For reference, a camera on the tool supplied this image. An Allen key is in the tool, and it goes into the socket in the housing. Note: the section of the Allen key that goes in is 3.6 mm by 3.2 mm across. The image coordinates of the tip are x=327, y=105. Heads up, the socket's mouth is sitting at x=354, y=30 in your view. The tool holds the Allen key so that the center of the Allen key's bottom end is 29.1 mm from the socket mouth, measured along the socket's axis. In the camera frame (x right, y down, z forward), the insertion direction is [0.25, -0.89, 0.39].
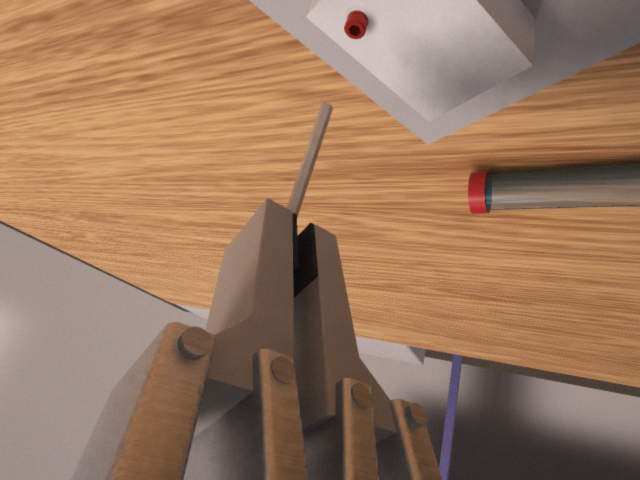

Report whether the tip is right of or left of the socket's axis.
left
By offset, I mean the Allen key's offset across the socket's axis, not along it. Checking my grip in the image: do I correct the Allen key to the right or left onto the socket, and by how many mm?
Right, 1 mm
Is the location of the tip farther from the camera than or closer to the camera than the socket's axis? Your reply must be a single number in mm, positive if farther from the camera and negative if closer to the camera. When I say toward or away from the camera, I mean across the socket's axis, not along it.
+2
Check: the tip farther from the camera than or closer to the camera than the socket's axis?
farther
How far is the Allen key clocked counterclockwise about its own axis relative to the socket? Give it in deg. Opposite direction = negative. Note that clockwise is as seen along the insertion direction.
+0.4
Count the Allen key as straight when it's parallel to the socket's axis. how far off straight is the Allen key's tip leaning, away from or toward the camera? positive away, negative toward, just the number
-16.0°
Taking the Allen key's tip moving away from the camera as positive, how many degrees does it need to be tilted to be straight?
16.0°
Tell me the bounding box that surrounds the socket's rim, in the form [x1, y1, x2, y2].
[348, 24, 360, 35]
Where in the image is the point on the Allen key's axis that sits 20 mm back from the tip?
x=305, y=170
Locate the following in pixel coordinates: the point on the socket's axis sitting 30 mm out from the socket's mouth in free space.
x=330, y=103
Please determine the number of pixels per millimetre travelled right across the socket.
3.3
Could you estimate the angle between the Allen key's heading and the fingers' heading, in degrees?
45.2
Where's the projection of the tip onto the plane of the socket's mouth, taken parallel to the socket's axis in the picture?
x=350, y=34
